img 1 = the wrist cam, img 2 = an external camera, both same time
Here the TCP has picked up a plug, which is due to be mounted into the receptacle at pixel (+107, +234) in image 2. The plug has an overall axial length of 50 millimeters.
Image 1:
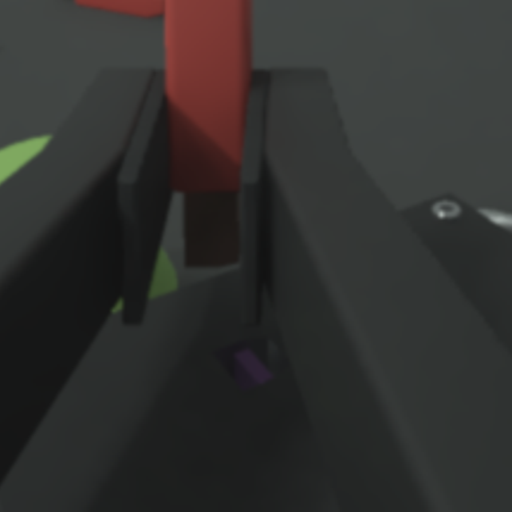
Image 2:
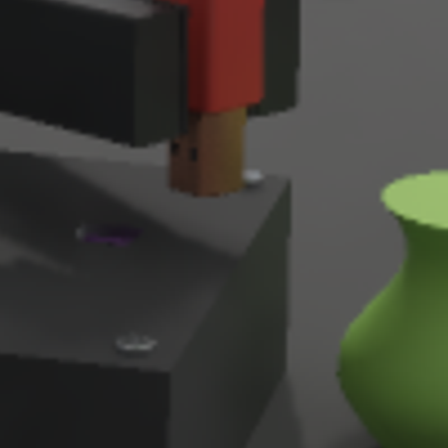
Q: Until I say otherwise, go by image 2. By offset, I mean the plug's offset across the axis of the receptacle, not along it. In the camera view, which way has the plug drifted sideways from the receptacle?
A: To the right

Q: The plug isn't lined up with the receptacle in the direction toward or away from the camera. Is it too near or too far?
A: Too near
